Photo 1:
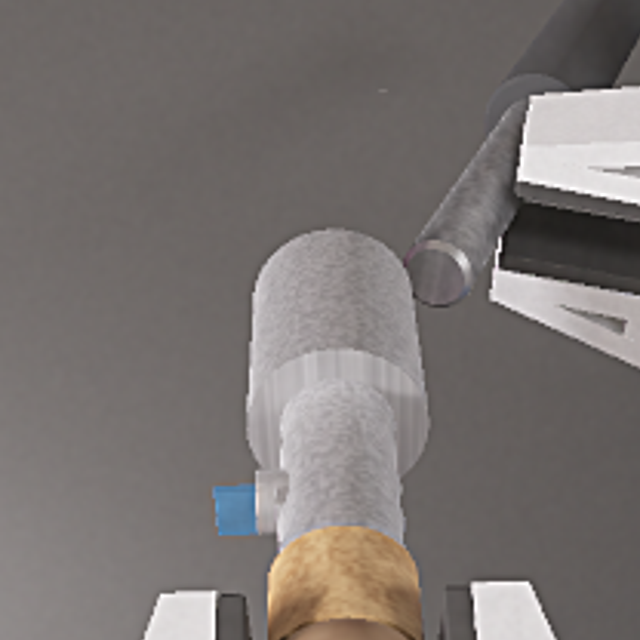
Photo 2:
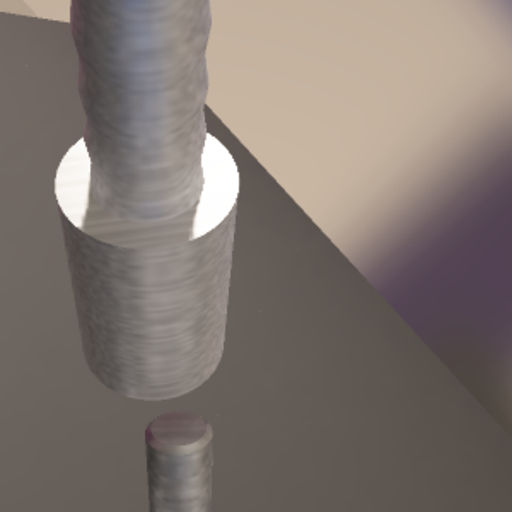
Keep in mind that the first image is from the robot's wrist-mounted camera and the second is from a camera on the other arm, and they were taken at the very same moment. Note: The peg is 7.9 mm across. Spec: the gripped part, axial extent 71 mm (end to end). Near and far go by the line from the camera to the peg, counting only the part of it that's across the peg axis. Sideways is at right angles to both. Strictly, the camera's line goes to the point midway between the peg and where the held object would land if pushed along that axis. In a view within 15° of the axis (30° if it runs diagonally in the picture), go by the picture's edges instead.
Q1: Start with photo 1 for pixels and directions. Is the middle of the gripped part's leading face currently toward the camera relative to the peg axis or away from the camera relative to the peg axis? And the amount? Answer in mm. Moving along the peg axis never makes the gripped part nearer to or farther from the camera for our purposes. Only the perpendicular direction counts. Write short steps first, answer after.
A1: Photo 1: leading end at (333, 300), peg at (434, 277)
Photo 2: leading end at (153, 342), peg at (178, 427)
Let g be the gap along the axis, d the offset away from photo 1's camera, and s the offset to the right in photo 1
s ≈ -7.5 mm
In photo 1 it looks 7.9 mm out along the axis: 0.49 g + 0.87 d + 0.04 s = 7.9
In photo 2 it looks 10.3 mm out along the axis: 0.78 g + 0.24 d - 0.58 s = 10.3
Solving: g = 5.7 mm, d = 6.2 mm
=> 6.2 mm away

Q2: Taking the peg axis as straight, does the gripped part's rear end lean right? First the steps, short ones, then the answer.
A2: Leading end at (333, 300)
50 mm back along its center line: (344, 612)
If it were straight, that would be at (125, 574)
The difference has a component of 199.7 px right
At about 12.7 px/mm, that's 199.7 / 12.7 = 15.7 mm
Its rear end leans asin(15.7 / 50) = 18° that way, so its leading end points left
=> Yes

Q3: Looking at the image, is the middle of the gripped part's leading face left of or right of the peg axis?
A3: Left
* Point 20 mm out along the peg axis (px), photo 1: (378, 364)
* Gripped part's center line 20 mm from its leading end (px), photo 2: (148, 215)
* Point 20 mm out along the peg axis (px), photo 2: (175, 269)
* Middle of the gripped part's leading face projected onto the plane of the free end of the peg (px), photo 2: (155, 382)
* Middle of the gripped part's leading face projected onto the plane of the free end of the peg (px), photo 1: (350, 277)
